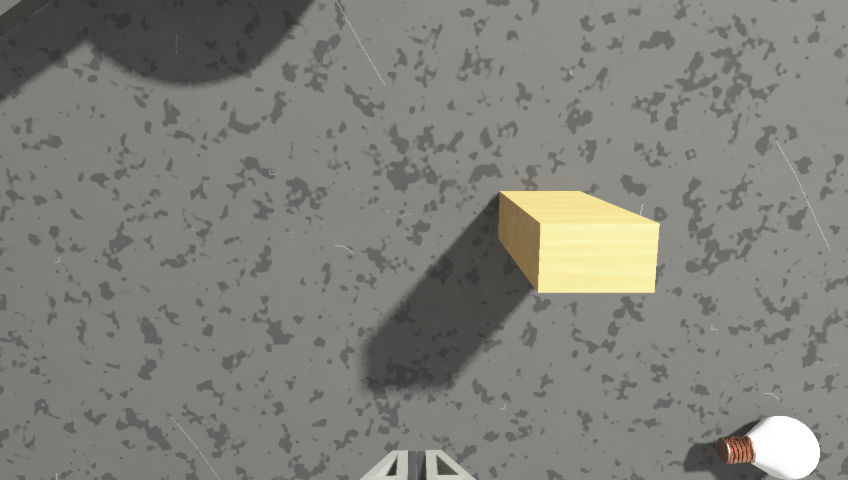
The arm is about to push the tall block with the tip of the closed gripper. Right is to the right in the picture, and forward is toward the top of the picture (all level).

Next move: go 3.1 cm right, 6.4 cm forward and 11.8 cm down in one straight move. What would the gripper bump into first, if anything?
The tall block
